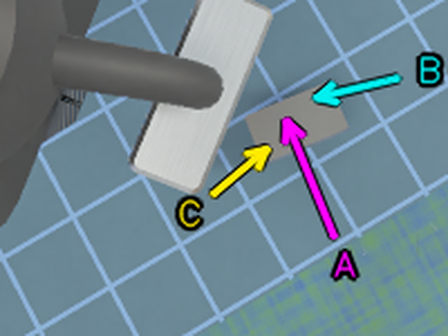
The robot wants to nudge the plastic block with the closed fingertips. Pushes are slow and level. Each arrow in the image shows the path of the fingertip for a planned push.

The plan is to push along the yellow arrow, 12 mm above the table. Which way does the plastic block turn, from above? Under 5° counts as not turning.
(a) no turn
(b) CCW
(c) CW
a
